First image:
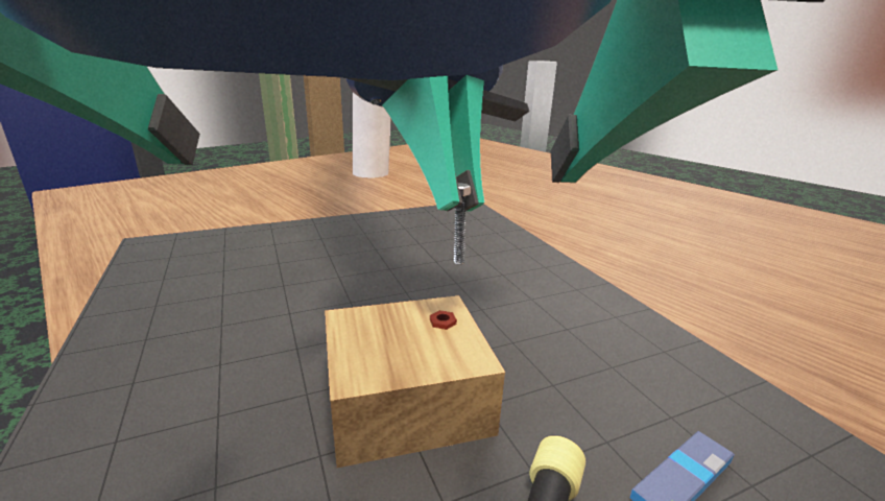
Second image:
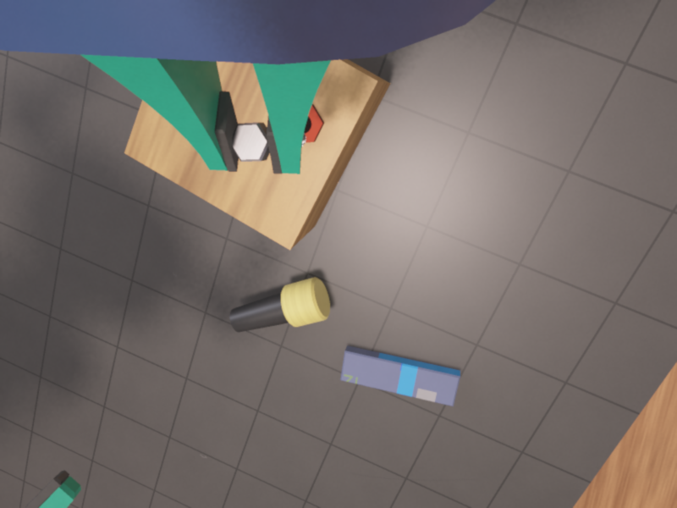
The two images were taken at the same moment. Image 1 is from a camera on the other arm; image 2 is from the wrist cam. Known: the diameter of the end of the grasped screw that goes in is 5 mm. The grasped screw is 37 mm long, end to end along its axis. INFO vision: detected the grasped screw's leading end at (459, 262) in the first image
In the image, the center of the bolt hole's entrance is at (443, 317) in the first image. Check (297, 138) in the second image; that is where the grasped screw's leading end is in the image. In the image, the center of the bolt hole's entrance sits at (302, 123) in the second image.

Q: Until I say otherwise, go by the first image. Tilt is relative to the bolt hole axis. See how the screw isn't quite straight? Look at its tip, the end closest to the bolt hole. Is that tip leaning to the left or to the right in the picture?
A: Right

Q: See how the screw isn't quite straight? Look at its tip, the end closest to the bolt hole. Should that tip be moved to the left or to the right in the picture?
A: Left

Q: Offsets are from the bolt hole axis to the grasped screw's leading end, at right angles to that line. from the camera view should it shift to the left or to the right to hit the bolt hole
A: to the left

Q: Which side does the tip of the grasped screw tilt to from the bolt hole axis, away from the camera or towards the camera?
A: towards

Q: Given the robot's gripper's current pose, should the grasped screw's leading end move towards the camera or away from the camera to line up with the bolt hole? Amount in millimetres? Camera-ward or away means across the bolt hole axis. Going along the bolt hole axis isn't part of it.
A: towards, 3.2 mm
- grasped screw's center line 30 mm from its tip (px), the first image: (460, 200)
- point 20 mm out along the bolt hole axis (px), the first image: (444, 281)
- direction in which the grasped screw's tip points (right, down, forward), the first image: [0.00, 0.93, 0.36]
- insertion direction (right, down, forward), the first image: [-0.03, 0.91, 0.41]
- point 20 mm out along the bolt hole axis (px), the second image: (283, 127)
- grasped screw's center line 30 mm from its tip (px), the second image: (260, 141)
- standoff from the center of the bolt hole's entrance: 28.3 mm
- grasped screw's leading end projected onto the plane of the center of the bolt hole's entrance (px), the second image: (322, 131)
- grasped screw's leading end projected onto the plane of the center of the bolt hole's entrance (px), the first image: (456, 314)

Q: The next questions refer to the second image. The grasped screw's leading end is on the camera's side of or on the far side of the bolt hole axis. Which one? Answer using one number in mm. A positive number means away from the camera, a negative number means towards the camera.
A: -6.2

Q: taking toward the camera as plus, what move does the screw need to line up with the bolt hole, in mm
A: -6.2 mm
